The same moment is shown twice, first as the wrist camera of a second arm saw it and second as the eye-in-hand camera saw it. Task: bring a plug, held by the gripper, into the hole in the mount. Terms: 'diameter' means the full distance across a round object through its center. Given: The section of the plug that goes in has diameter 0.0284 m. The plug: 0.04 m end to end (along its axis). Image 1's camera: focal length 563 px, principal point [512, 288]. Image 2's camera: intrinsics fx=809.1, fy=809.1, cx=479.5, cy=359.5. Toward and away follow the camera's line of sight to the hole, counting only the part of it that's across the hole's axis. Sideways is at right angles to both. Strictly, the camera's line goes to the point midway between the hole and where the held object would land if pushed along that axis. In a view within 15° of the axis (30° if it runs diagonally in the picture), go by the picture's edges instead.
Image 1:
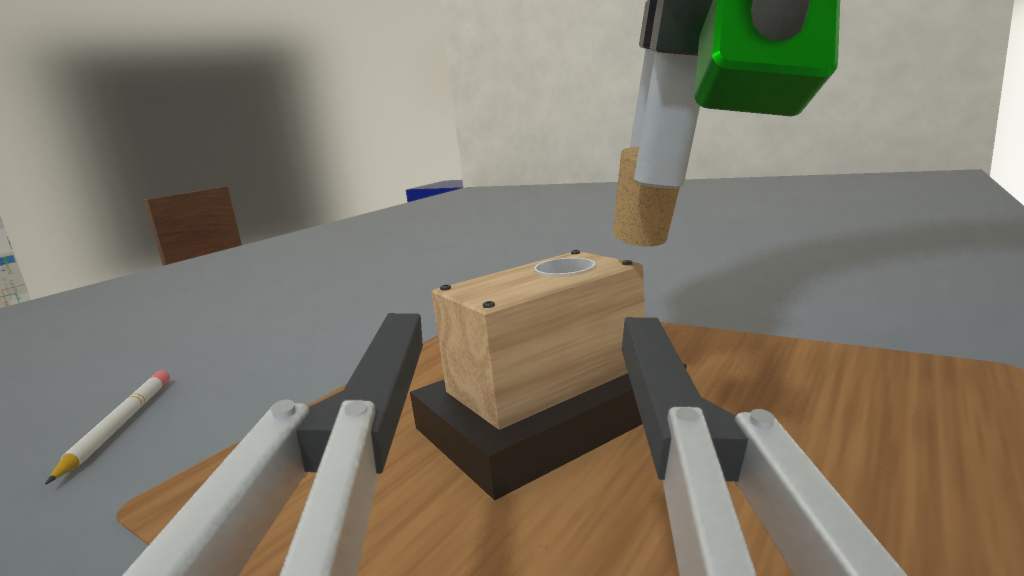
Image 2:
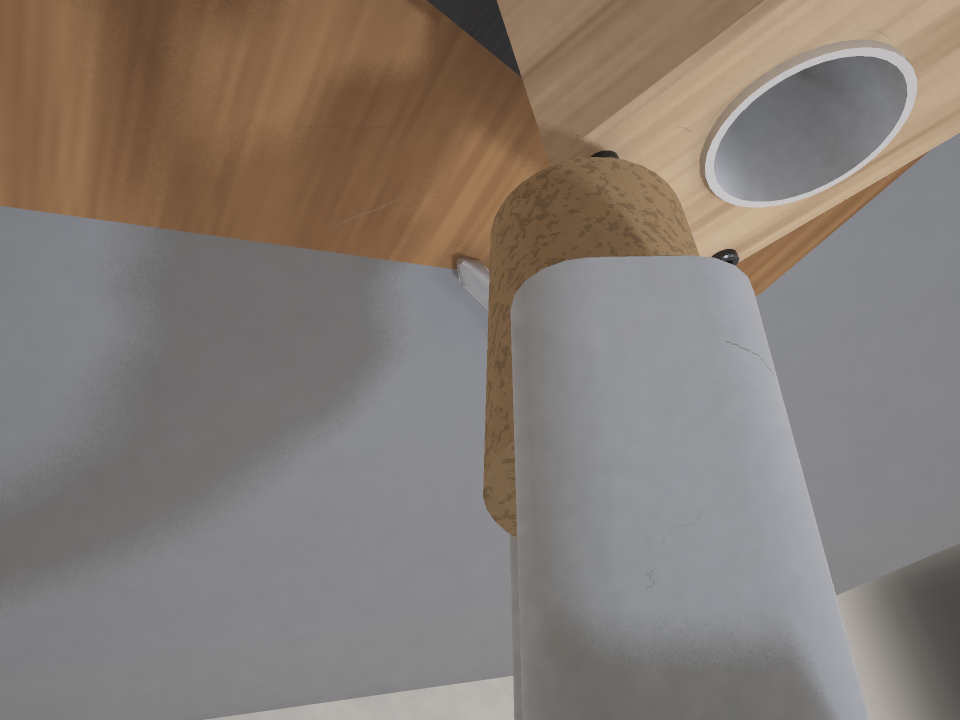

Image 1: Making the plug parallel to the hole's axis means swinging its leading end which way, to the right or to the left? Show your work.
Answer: Leading end at [639, 235]
20 mm back along its center line: [646, 197]
If it were straight, that would be at [638, 195]
The difference has a component of 7.5 px to the right
At about 2.11 px/mm, that's 7.5 / 2.11 = 3.6 mm
Its rear end leans asin(3.6 / 20) = 10° that way, so its leading end points to the left
So: right

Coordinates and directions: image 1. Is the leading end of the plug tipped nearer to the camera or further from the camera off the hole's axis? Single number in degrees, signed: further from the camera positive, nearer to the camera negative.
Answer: 11

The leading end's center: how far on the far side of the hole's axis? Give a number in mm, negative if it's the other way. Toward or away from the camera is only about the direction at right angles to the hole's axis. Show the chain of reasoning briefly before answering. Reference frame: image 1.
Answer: Image 1: leading end at [639, 235], hole at [564, 265]
Image 2: leading end at [586, 238], hole at [808, 136]
Let g be the gap along the axis, d the offset away from image 1's camera, and s the offset to the right in image 1
s ≈ 38.6 mm
In image 1 it looks 12.0 mm out along the axis: 0.97 g + 0.25 d - 0.02 s = 12.0
In image 2 it looks -30.2 mm across the axis (right is positive): -0.59 d - 0.8 s = -30.2
Solving: g = 13.5 mm, d = -1.2 mm
So: -1.2

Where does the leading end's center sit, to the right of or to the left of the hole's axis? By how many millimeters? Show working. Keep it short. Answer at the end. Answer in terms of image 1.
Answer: Leading end at [639, 235], hole at [564, 265]
Gap along the axis ≈ 13.5 mm
Pushed straight in, it lands at [640, 261]
Its miss has a component of 76.3 px to the right
Scale that way ≈ 1.98 px/mm
Offset = 76.3 / 1.98 = 38.5 mm
So: right, 38.5 mm
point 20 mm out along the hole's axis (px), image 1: [561, 227]
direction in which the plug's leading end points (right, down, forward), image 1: [-0.05, 0.87, 0.49]
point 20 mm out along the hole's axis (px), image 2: [864, 237]
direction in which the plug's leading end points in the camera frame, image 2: [-0.01, -0.75, 0.66]
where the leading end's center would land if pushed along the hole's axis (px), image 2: [562, 167]

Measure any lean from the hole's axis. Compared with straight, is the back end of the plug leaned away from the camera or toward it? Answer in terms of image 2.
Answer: Toward the camera

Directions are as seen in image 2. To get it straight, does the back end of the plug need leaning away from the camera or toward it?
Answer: Away from the camera

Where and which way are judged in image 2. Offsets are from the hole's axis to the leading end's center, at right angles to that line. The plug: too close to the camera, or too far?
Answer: Too close

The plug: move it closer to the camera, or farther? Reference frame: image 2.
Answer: Farther

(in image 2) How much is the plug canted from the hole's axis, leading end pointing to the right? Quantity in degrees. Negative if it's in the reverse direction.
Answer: 4

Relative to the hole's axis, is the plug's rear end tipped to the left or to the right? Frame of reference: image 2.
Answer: left
